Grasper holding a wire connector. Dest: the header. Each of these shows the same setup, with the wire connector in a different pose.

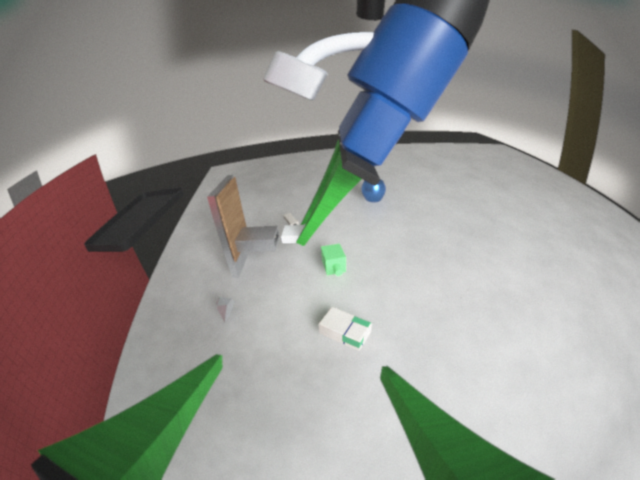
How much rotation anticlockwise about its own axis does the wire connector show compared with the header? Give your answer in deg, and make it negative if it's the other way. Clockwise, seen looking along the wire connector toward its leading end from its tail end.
0
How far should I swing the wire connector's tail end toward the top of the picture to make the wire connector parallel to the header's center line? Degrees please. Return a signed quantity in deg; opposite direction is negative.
0
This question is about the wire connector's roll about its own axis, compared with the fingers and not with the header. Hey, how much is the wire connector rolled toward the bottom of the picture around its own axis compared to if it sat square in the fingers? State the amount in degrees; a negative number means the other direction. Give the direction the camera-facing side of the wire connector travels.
0
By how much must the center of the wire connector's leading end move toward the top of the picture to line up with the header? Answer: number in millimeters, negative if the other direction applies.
-4
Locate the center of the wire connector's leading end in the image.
[283, 234]
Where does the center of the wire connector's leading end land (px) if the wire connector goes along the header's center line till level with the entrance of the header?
[274, 234]

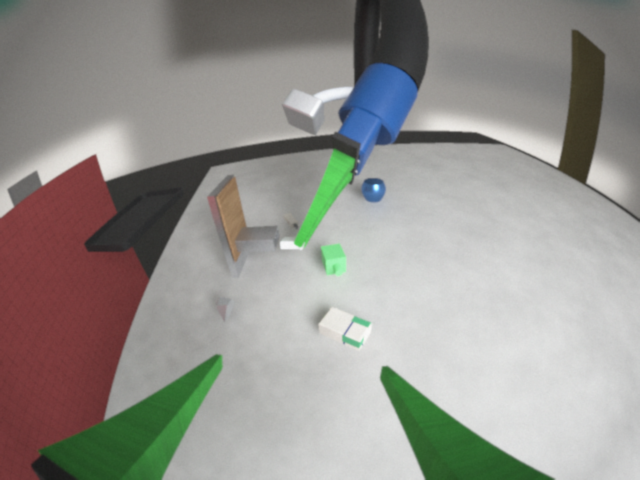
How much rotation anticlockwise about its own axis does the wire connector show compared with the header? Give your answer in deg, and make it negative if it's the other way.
-19
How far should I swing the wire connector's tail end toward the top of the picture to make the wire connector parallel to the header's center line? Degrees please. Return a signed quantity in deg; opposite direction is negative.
1
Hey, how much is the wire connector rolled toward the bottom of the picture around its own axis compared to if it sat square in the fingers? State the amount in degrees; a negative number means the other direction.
17
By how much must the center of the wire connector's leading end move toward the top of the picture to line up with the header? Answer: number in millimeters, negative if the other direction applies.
5
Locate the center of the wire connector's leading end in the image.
[282, 242]
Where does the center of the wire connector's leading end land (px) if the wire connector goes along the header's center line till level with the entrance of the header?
[277, 242]

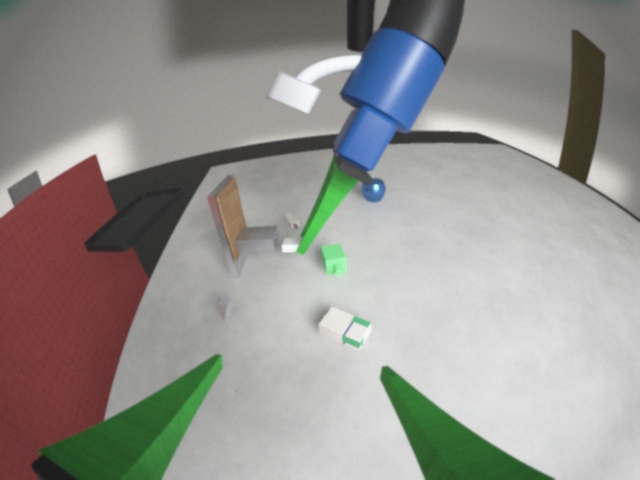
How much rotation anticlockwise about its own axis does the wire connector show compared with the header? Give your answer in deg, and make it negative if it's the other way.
-12
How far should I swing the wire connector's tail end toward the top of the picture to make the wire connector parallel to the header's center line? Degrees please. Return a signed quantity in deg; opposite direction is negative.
-1
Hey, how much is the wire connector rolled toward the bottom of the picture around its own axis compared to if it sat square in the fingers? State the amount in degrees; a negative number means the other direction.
-4
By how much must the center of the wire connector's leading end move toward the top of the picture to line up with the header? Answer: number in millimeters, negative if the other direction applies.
7
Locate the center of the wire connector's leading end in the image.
[283, 244]
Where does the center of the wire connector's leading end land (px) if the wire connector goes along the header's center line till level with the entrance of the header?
[277, 245]

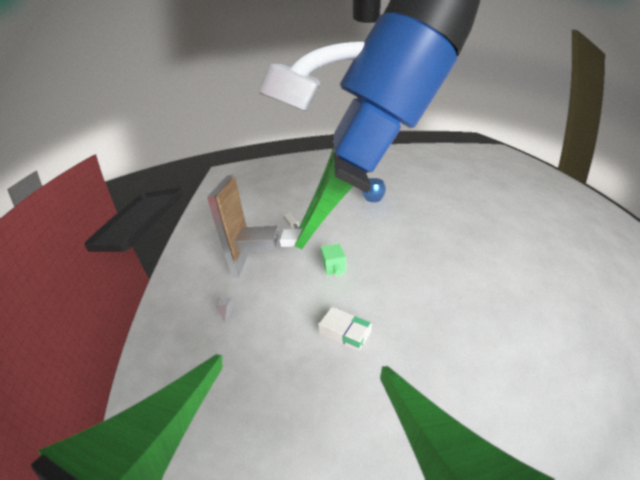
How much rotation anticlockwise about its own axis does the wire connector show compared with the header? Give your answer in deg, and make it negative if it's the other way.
0
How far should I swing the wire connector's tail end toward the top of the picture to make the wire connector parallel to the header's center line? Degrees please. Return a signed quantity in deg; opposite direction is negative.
0
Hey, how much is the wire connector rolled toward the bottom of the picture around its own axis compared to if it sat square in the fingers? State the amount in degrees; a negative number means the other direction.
0
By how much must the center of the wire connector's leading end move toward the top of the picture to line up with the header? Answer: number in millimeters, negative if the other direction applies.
0
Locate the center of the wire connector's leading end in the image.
[282, 237]
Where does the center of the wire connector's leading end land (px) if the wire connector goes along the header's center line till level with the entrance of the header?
[276, 238]

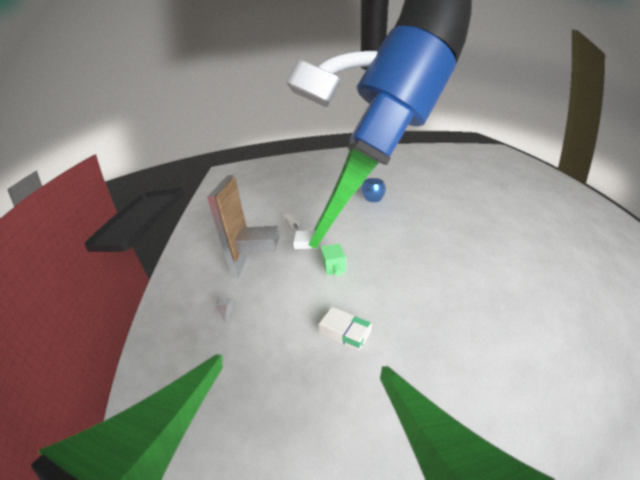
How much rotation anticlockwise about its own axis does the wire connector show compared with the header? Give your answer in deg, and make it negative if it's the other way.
0
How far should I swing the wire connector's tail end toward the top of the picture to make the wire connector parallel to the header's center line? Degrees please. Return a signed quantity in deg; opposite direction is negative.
-1
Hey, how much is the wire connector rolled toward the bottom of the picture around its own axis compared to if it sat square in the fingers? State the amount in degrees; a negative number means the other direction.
15
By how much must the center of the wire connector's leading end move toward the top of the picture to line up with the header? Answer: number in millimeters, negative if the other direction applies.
2
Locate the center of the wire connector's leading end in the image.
[295, 239]
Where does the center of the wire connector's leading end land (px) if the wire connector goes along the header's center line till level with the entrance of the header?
[274, 240]

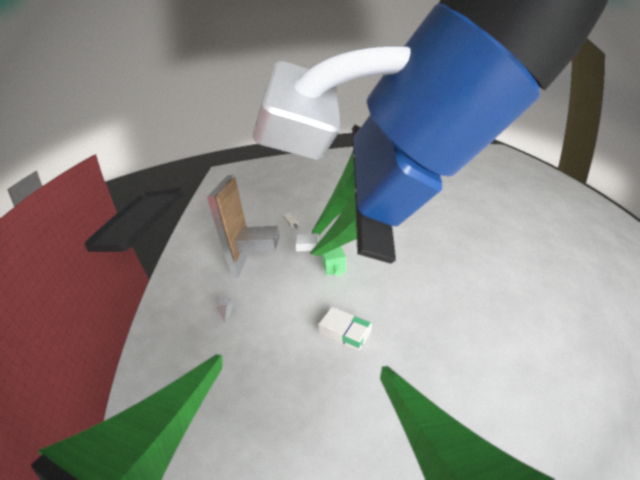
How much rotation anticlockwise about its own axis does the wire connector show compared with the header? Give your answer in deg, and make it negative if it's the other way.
-6
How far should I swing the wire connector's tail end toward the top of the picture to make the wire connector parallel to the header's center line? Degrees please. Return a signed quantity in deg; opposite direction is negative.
-2
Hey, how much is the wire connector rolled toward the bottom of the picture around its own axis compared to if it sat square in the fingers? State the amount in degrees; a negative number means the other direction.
-30
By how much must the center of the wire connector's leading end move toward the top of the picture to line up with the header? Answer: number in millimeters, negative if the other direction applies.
5
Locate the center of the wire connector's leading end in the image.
[296, 242]
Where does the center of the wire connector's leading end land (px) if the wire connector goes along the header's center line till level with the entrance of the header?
[274, 243]

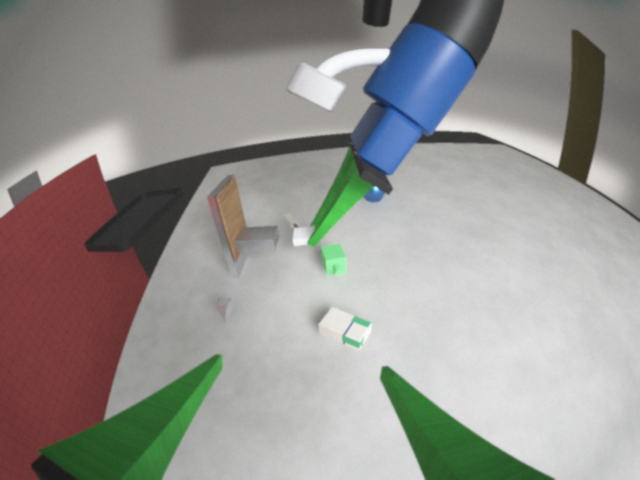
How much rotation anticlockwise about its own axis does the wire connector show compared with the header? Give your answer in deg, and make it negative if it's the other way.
4
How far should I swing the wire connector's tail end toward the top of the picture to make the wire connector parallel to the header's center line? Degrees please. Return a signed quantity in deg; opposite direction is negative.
-4
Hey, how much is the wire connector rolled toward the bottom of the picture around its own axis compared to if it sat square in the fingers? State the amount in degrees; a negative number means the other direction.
4
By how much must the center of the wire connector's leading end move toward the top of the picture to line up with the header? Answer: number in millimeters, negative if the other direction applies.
-1
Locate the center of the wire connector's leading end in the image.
[293, 236]
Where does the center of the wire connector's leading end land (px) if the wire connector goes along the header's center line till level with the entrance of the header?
[277, 237]

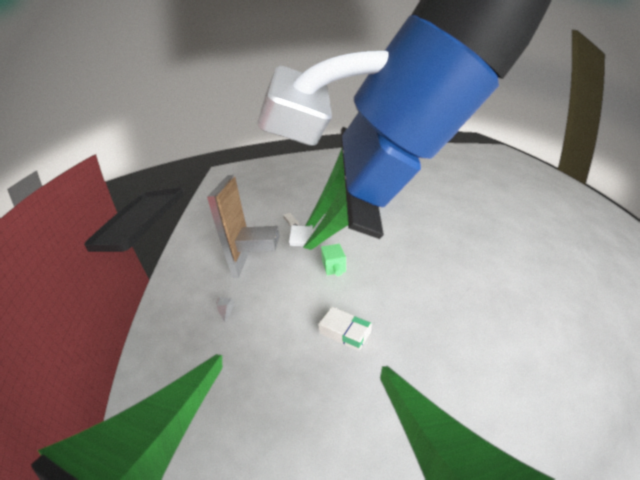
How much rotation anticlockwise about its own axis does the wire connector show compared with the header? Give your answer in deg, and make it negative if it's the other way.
21
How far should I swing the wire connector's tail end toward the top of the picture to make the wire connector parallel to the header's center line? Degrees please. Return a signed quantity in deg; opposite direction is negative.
5
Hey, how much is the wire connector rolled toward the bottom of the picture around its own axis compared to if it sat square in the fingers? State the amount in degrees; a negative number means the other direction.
3
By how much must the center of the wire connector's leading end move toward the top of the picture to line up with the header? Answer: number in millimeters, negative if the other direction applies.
-2
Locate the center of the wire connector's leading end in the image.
[290, 235]
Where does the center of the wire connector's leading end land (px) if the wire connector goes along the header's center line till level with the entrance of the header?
[277, 235]
